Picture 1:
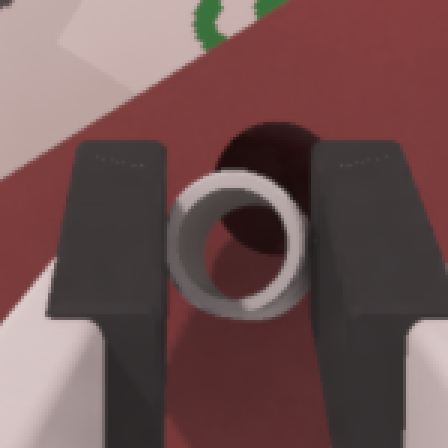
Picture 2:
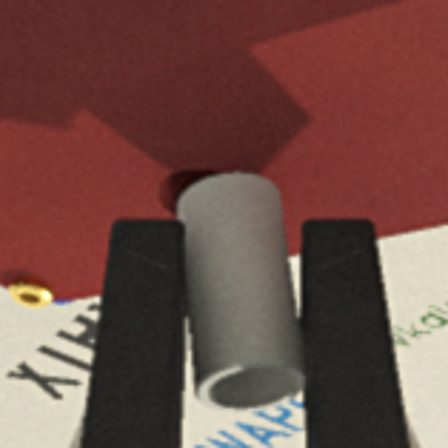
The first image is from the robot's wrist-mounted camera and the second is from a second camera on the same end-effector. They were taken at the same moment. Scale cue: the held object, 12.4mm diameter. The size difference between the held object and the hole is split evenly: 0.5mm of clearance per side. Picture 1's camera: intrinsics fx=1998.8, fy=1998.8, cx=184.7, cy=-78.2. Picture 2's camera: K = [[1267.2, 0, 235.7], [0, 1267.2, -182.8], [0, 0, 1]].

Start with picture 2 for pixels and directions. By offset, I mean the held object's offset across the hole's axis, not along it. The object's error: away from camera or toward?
Toward the camera.
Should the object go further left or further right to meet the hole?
left
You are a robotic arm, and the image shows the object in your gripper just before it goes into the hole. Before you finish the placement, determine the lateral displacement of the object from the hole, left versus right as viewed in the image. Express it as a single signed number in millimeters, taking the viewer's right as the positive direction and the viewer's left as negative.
+2.5 mm
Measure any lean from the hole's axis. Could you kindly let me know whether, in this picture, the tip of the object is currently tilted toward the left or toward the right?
The tip is tilted toward the left.
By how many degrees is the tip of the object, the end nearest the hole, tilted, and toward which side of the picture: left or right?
14° to the left
